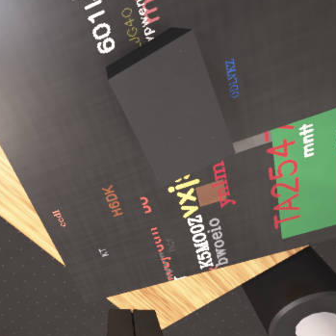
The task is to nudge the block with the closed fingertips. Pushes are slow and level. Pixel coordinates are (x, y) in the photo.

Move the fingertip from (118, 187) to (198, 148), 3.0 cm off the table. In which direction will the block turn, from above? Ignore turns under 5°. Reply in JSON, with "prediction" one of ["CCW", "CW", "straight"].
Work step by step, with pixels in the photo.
In the photo, it goes mostly right.
The center of mass is at (166, 107).
The push's line passes below the center of mass.
Pushing right, below the center of mass, turns it counterclockwise.
Answer: {"prediction": "CCW"}
